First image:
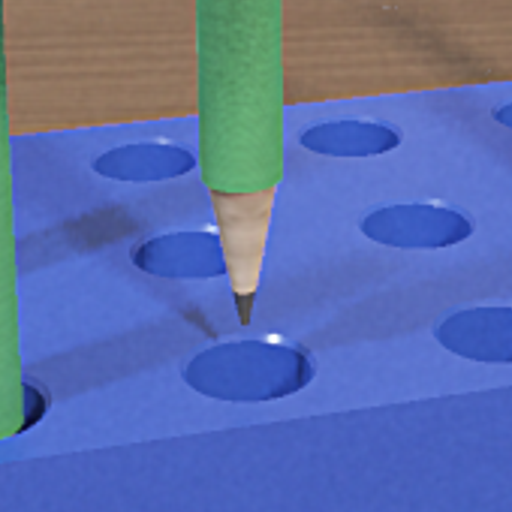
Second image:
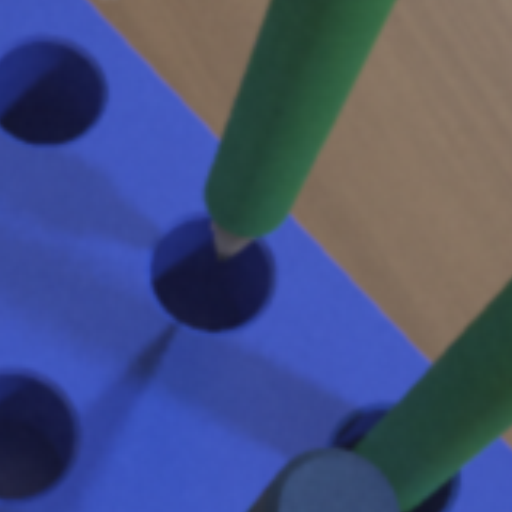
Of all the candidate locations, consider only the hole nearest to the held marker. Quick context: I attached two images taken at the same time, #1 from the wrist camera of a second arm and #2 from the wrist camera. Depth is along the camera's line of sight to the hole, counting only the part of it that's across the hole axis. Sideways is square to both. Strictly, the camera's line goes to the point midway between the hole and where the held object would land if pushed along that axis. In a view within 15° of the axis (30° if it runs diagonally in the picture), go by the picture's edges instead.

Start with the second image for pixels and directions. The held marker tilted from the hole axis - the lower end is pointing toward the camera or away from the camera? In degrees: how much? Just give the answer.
Away, 1 degree

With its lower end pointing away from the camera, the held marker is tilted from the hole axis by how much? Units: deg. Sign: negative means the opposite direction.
1

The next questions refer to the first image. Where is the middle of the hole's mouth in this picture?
(248, 366)

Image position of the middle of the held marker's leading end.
(244, 324)

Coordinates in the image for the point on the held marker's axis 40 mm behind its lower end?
(239, 53)

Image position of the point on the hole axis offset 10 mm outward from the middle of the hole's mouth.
(247, 301)

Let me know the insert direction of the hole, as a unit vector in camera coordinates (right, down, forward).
[0.00, 0.96, 0.28]

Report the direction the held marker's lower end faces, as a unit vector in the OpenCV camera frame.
[0.01, 0.96, 0.27]

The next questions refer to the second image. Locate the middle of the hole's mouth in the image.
(211, 272)

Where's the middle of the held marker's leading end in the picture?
(221, 257)

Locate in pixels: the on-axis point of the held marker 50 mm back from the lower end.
(288, 101)

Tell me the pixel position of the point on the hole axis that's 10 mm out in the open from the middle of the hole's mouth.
(222, 247)

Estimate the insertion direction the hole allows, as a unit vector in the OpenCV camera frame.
[-0.09, 0.40, 0.91]

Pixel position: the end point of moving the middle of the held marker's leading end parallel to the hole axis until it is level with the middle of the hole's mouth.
(214, 274)

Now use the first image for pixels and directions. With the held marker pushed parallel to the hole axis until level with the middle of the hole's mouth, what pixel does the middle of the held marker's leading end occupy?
(245, 367)
